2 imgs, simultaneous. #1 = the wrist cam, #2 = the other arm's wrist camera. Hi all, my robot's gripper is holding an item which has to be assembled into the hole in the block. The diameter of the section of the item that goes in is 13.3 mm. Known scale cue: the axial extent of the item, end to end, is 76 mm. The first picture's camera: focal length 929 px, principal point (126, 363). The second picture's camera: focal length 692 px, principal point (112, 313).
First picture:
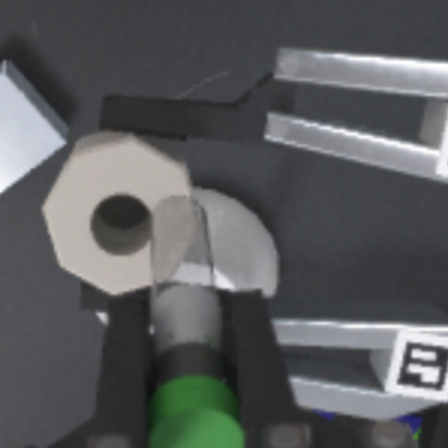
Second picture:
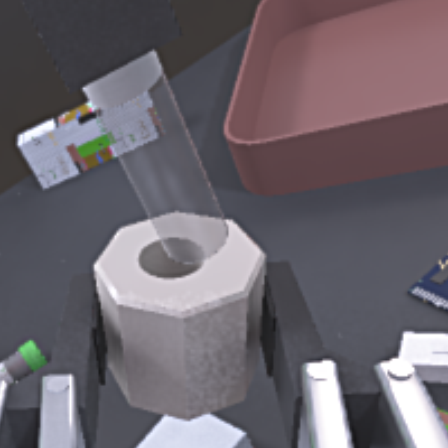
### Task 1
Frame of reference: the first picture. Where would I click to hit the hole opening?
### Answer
(121, 225)
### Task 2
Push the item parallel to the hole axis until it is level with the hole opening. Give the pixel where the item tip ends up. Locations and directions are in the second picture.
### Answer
(199, 291)
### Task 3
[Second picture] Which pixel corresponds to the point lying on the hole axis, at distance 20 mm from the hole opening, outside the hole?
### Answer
(167, 182)
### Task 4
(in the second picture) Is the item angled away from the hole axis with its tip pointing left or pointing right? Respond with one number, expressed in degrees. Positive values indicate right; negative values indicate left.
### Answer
18
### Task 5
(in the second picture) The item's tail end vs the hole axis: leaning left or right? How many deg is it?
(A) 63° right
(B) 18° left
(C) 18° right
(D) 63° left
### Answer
B
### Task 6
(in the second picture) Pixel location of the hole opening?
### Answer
(171, 257)
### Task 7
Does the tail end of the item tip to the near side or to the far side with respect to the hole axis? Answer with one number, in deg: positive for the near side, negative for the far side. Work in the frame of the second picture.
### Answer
3
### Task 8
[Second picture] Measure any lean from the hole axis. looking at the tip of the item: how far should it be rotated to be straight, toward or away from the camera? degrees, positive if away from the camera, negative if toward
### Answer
-3°
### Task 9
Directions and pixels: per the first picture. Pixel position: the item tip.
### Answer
(178, 218)
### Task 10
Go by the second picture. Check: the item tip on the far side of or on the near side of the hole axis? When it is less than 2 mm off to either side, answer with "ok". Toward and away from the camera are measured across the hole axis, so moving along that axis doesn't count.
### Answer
near side
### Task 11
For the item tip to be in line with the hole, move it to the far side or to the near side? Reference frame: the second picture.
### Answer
far side
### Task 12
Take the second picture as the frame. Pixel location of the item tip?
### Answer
(198, 243)
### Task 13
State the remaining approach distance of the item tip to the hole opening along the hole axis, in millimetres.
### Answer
12.9 mm
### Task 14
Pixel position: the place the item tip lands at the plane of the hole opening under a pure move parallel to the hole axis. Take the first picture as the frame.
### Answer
(175, 209)
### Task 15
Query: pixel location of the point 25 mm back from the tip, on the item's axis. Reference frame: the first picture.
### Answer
(182, 277)
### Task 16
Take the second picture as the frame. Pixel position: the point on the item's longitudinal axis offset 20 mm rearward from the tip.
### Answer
(162, 165)
